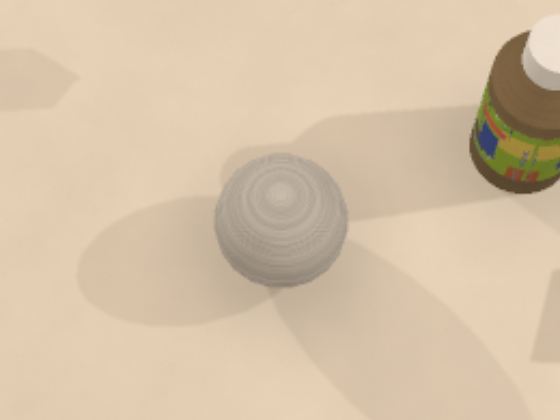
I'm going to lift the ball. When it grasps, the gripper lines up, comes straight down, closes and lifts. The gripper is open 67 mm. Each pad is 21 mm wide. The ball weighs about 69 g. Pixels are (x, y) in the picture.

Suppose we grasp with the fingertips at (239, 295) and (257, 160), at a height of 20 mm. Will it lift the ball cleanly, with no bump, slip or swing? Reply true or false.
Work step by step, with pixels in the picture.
Way in: clear.
The fingers overlap it by 40 mm from their tips.
Width at the pads: 59 mm
Once gripped, the pads press on it about 10° from head-on.
Weight: about 69 g
Center of mass: (281, 221), 15 mm horizontally from the middle of where it's gripped
The pads can hold that.
Answer: true
